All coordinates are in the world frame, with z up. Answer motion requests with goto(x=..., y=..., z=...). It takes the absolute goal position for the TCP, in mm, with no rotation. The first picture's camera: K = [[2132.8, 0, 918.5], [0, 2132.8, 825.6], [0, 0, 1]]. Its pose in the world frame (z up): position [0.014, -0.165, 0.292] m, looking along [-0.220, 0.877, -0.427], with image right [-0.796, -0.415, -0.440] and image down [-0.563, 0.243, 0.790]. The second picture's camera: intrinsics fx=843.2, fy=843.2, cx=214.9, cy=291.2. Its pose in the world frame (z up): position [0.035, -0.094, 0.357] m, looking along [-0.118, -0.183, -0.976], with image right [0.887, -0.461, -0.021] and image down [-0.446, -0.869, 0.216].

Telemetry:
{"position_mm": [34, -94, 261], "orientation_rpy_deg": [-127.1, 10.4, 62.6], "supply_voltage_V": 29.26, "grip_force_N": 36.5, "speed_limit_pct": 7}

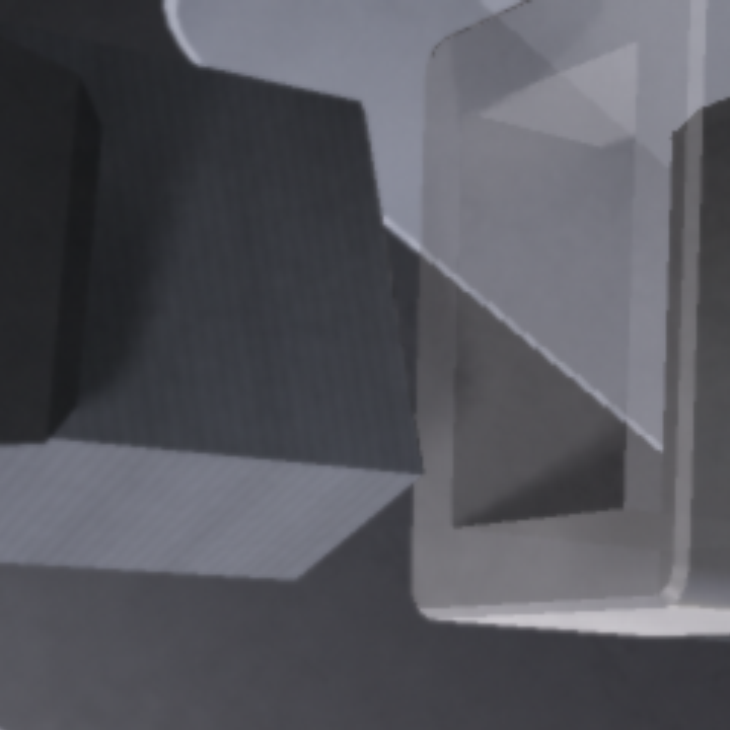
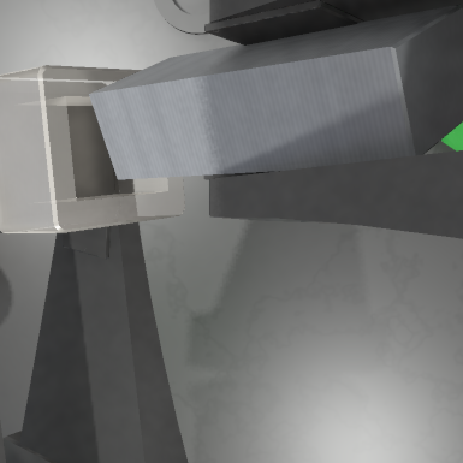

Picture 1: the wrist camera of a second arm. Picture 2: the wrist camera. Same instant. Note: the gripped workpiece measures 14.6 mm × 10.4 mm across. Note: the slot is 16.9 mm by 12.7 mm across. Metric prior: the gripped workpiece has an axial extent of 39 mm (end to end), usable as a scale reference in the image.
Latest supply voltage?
29.26 V
